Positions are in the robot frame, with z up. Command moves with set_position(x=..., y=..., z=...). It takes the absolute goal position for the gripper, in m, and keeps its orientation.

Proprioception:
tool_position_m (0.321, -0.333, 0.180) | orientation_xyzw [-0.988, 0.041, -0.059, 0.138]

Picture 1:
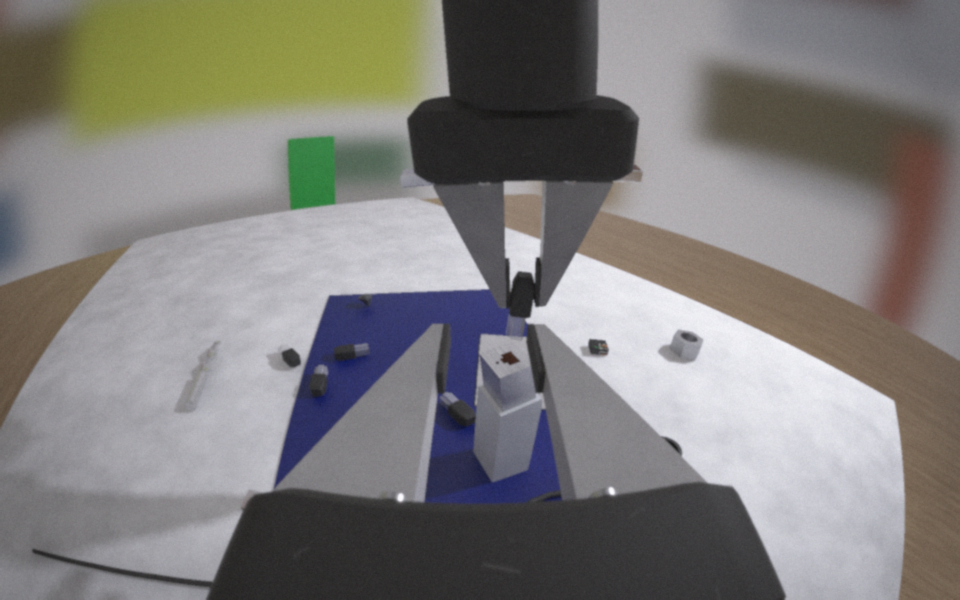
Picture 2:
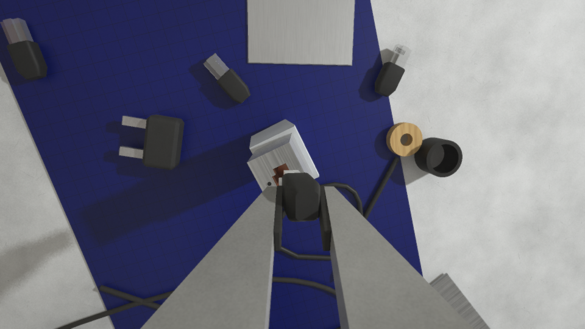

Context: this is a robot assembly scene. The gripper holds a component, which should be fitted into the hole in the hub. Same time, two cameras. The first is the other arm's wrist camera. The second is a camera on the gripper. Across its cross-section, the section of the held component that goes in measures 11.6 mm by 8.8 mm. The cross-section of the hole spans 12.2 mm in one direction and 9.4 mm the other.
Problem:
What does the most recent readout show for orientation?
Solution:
[-0.988, 0.041, -0.059, 0.138]
